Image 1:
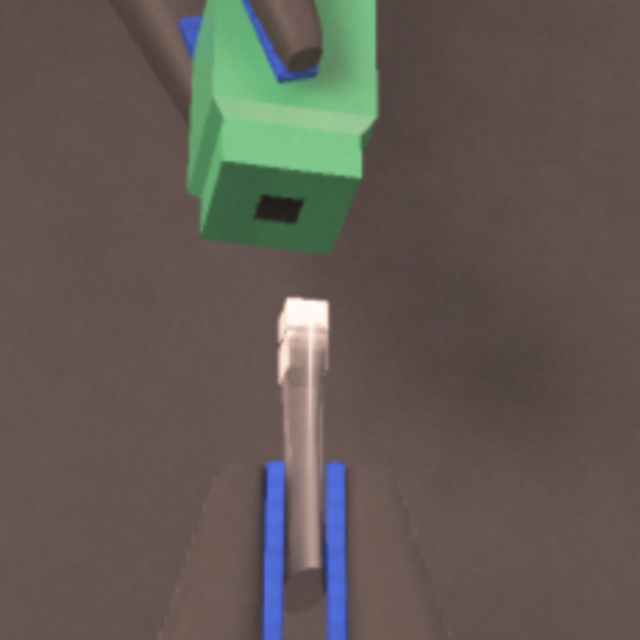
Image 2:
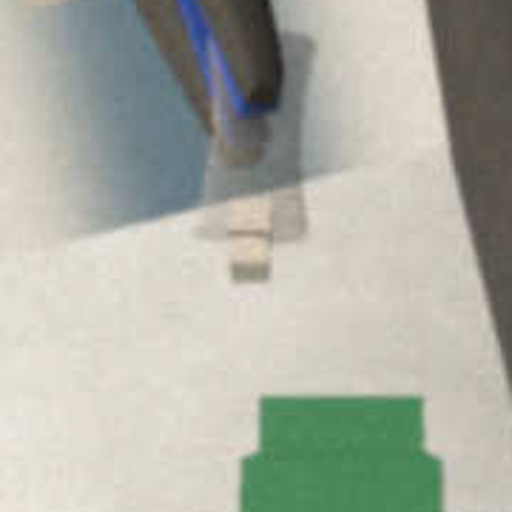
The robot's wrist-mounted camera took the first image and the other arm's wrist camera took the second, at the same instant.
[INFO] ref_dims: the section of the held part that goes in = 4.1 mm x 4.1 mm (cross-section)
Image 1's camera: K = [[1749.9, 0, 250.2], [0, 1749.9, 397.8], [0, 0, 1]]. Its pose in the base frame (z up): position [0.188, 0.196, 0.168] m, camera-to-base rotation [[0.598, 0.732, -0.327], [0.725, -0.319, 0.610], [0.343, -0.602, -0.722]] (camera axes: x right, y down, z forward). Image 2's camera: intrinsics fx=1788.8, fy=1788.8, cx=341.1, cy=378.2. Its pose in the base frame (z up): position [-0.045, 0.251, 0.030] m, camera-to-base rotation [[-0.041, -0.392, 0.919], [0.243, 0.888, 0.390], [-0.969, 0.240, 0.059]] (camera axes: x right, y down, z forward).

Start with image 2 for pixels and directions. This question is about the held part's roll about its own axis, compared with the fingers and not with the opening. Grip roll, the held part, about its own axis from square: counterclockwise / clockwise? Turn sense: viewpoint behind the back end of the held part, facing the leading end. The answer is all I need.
clockwise

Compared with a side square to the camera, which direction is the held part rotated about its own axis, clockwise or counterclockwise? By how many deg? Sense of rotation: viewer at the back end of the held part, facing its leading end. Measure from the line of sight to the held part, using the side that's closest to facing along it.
Hard to tell from this view: somewhere between 22.0 degrees clockwise and 11.0 degrees counterclockwise. I'd look again from closer, or from another side.

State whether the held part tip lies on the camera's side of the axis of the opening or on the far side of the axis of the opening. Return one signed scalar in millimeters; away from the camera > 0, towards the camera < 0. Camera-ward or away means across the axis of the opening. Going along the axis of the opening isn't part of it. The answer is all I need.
1.2

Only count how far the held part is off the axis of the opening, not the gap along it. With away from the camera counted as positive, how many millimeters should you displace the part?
-1.2 mm

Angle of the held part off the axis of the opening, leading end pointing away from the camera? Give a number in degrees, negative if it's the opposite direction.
-0.6

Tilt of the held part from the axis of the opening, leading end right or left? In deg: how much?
1.4 degrees left

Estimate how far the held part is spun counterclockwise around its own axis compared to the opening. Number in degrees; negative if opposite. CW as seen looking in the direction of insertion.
0.9

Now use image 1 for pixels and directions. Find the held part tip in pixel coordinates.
(303, 310)

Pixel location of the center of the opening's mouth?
(278, 209)

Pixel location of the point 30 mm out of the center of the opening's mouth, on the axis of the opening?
(274, 450)

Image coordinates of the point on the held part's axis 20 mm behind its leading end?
(303, 490)

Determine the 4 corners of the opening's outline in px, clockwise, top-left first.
(261, 195), (303, 200), (294, 223), (254, 218)

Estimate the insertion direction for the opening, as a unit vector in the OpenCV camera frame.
[0.02, -0.87, 0.49]

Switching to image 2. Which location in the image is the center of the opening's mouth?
(341, 432)

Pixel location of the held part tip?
(248, 272)

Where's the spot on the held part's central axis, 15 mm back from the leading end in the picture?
(255, 153)

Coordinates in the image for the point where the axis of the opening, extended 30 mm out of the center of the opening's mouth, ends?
(341, 177)

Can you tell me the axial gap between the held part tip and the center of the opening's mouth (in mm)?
18.8

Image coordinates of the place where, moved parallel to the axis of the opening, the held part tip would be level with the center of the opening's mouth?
(243, 437)

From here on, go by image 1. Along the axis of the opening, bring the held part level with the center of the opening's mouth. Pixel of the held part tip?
(304, 160)

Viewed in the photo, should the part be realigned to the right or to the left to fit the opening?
Left

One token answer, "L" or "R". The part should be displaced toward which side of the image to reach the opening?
L
